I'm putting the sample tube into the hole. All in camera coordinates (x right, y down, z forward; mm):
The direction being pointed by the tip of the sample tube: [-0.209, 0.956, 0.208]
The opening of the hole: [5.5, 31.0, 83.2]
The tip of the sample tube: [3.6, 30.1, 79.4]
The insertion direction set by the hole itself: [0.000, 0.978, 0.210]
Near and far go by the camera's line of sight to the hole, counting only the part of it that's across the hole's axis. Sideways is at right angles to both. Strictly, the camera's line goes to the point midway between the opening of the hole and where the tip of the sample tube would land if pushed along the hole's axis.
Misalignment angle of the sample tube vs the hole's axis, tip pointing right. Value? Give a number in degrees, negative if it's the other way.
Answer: -12
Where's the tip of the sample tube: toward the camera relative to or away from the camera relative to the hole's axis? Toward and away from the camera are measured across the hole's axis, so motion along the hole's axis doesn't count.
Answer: Toward
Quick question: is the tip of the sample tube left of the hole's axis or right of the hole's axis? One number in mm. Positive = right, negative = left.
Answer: -1.7
